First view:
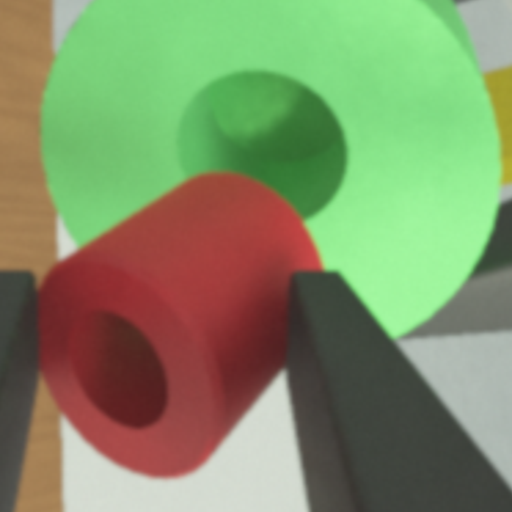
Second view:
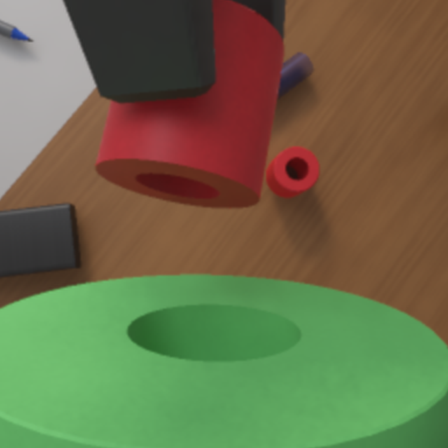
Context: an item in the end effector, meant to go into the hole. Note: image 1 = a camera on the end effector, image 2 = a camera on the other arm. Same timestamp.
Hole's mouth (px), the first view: (260, 151)
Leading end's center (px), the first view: (236, 264)
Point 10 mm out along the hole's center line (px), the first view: (248, 183)
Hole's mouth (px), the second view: (213, 328)
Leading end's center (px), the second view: (177, 186)
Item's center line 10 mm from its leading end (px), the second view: (190, 121)
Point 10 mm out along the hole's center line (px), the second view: (214, 259)
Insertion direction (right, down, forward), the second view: [-0.01, 1.00, 0.08]
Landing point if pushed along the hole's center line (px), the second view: (176, 323)
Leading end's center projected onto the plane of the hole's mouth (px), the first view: (261, 187)
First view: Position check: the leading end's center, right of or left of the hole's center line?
Right
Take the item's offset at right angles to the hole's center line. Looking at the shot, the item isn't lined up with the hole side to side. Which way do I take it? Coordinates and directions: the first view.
Left
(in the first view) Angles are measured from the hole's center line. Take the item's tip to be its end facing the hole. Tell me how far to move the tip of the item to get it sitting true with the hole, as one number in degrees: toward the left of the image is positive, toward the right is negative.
20°
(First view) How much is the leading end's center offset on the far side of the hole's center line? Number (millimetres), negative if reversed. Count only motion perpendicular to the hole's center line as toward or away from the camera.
5.4
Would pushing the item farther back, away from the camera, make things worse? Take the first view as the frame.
Yes
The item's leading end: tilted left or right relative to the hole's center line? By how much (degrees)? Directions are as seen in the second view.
Left, 10 deg
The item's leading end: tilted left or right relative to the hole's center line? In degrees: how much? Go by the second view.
Left, 10 deg
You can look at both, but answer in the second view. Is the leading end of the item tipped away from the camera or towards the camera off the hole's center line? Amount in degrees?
Towards, 17 deg
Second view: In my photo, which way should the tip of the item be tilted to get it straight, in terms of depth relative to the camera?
Away from the camera
